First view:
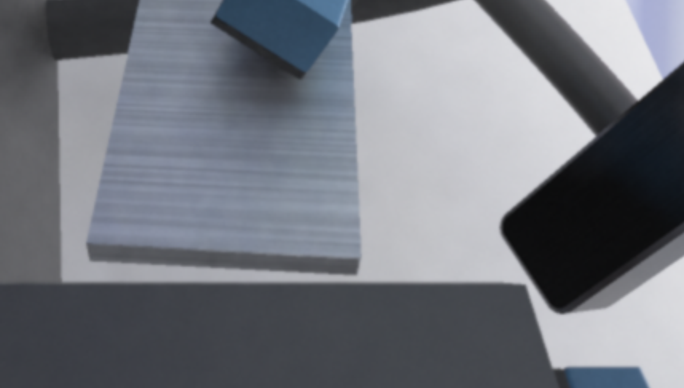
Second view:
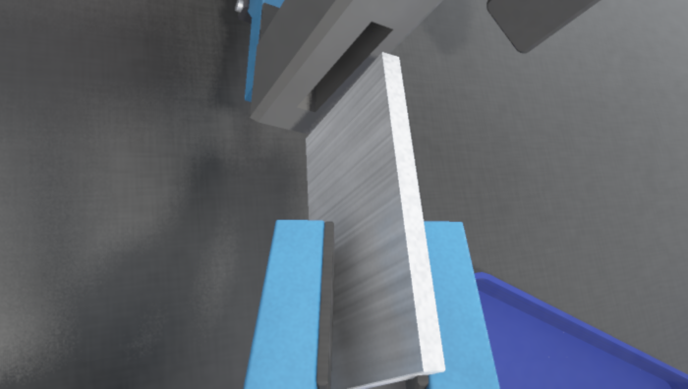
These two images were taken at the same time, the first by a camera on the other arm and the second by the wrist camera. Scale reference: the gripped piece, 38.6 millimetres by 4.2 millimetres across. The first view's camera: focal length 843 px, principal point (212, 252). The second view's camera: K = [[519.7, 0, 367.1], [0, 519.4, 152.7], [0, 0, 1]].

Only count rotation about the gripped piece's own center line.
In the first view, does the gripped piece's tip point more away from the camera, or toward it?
Toward
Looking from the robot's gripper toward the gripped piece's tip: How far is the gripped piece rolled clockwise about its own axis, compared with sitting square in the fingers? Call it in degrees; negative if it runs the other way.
28
